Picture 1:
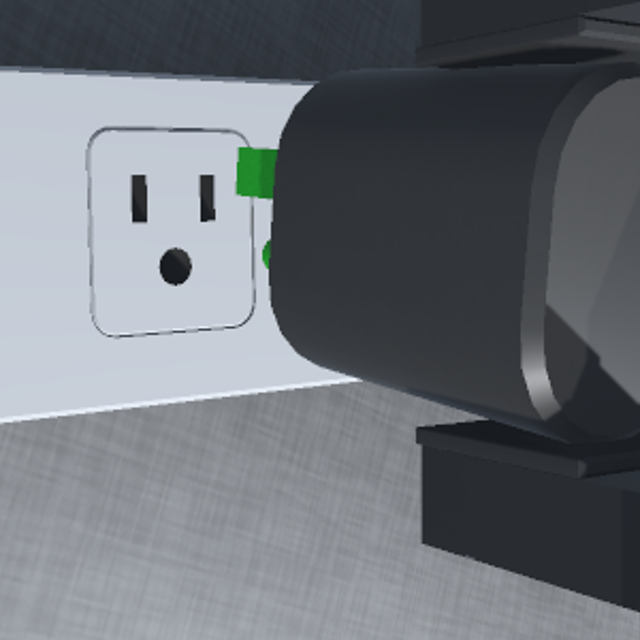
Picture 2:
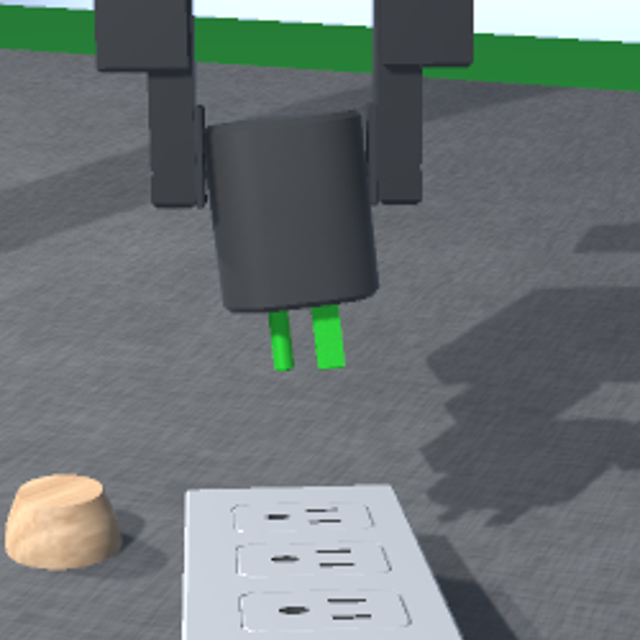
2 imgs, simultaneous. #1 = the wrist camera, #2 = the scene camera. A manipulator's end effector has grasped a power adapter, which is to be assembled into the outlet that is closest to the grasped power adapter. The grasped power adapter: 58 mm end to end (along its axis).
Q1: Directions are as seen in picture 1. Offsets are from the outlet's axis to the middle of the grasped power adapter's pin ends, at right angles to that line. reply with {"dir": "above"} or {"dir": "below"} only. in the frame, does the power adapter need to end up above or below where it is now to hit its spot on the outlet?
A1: {"dir": "below"}

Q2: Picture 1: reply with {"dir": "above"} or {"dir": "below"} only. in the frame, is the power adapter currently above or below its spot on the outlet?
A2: {"dir": "above"}

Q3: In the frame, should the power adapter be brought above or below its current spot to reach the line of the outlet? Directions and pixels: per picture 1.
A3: Below

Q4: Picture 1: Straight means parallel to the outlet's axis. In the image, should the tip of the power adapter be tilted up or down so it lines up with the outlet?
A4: down

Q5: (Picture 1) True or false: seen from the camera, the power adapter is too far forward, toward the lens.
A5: True

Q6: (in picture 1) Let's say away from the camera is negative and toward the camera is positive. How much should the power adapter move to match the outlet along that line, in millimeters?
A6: -4.4 mm
